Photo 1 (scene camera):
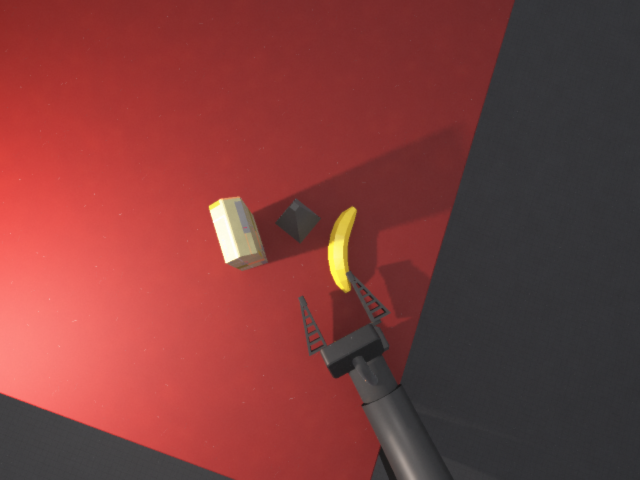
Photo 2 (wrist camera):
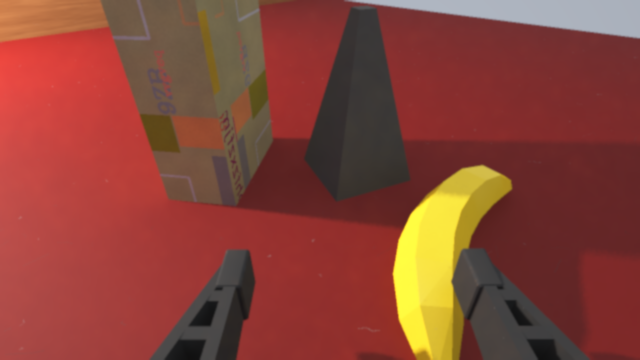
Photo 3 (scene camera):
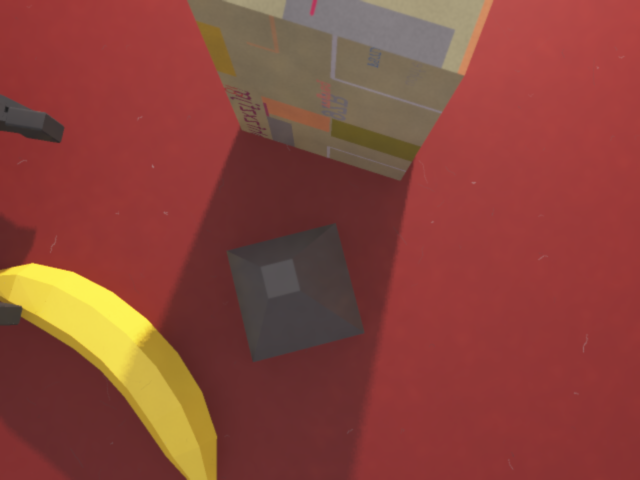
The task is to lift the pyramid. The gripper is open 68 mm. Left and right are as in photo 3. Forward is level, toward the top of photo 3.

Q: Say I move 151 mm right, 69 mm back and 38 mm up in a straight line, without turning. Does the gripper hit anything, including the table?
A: Yes.
